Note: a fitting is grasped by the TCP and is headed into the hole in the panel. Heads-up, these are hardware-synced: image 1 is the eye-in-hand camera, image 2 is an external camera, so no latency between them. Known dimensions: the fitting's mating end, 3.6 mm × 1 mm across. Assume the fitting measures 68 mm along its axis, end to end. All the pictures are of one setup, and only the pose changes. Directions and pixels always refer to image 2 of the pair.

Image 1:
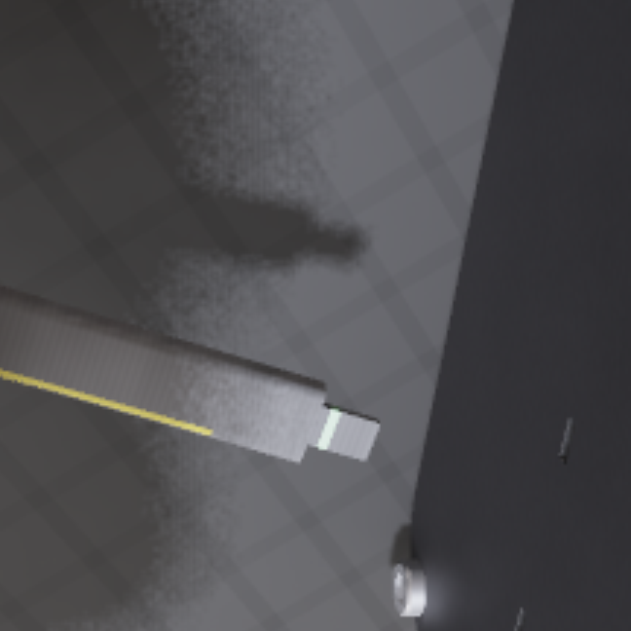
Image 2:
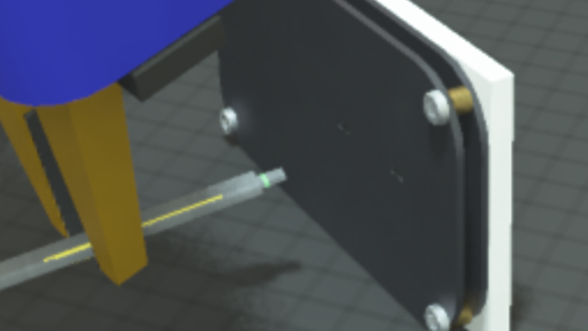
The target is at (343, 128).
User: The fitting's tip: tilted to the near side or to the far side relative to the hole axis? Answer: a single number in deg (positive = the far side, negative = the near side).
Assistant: -17
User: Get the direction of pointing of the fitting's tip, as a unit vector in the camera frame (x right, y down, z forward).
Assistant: [0.94, -0.32, 0.13]
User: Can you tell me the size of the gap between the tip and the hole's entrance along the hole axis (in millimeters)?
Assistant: 15.3 mm

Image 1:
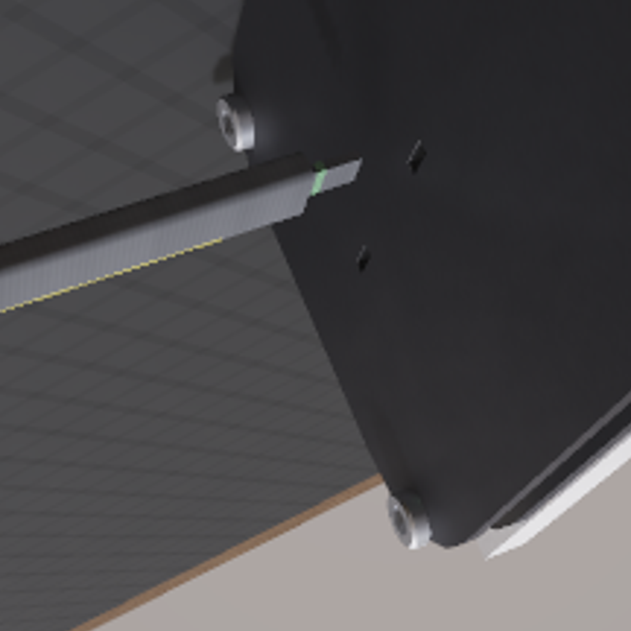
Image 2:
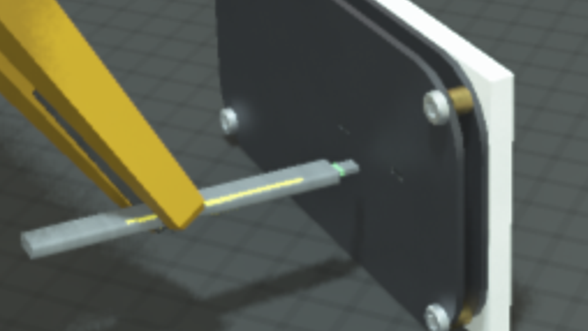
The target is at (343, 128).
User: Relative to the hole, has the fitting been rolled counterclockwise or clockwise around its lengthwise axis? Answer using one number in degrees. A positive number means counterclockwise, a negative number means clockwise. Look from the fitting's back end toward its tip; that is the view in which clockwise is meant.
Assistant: +5
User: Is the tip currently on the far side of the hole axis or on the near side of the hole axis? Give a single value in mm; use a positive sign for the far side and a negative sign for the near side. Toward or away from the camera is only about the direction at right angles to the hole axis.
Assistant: -4.1
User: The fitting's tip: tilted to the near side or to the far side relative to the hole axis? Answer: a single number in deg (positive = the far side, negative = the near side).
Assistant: 0
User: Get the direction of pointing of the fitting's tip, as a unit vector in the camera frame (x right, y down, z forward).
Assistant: [0.90, -0.16, 0.39]
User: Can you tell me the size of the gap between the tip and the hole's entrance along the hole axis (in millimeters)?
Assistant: 2.0 mm
